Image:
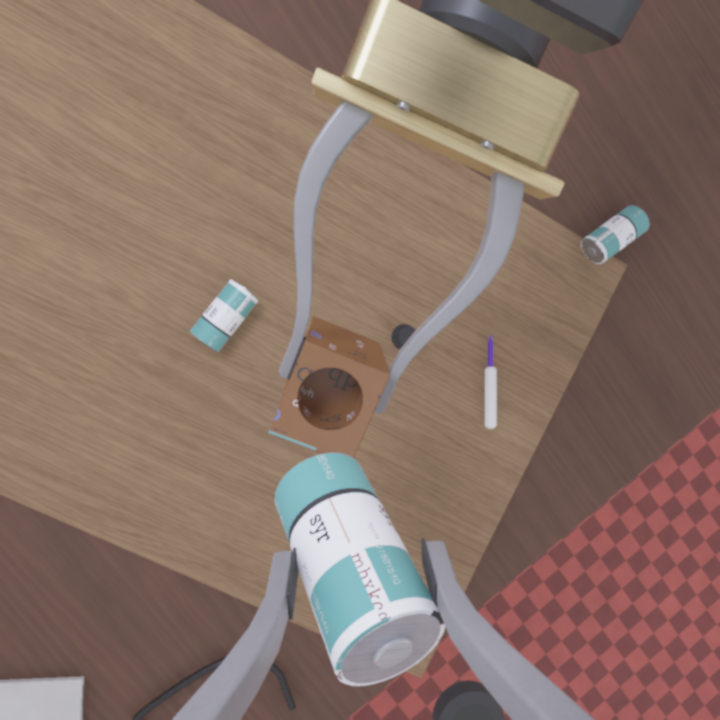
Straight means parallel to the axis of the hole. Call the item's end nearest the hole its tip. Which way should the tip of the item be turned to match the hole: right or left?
Right
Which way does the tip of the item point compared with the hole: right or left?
Left
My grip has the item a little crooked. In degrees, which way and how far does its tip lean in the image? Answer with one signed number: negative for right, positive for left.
21°
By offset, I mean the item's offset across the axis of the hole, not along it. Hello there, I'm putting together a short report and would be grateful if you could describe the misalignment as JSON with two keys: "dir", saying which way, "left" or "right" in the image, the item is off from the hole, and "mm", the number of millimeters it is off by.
{"dir": "left", "mm": 1.5}
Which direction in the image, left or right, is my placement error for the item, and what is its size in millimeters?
Left, 1.5 mm
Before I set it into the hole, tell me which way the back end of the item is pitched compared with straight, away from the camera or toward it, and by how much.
Away from the camera by 20°
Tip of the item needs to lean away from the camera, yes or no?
Yes
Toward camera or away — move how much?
3.9 mm toward the camera.
